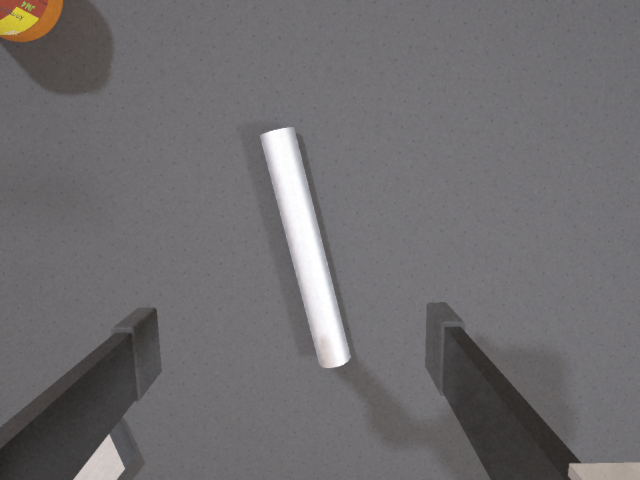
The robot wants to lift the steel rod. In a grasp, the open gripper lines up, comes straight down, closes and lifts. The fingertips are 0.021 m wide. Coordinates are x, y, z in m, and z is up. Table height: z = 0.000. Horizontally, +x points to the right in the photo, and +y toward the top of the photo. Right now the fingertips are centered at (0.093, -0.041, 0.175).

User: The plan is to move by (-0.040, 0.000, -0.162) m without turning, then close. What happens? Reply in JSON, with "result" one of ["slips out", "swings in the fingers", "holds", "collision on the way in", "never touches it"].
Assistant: {"result": "collision on the way in"}
